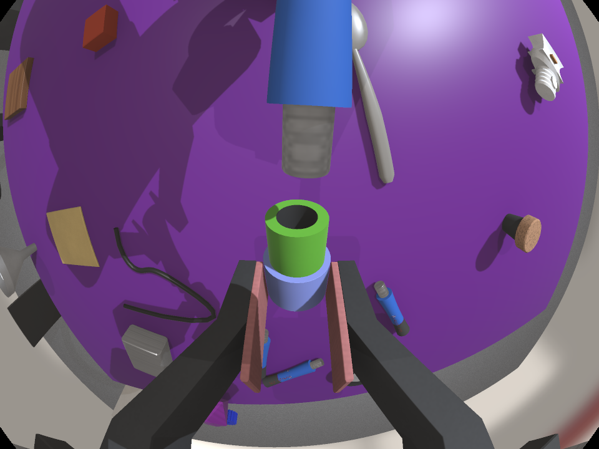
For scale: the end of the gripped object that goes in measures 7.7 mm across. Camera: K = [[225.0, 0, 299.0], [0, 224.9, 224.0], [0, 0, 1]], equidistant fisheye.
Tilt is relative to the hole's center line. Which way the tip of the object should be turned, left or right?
It should be turned to the right.
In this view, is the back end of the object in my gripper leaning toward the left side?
No
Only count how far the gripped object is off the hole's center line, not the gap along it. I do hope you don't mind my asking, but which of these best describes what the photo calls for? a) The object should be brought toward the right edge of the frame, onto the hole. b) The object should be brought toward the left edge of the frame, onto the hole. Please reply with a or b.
b
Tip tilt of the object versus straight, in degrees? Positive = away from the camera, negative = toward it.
-4°
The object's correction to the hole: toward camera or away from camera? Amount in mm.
Away from camera, 4.2 mm.
